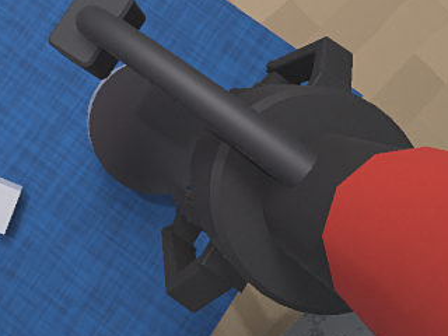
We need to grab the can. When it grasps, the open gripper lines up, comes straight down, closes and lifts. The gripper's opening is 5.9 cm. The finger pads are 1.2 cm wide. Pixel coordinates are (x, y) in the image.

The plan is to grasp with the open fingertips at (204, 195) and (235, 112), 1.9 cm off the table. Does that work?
No
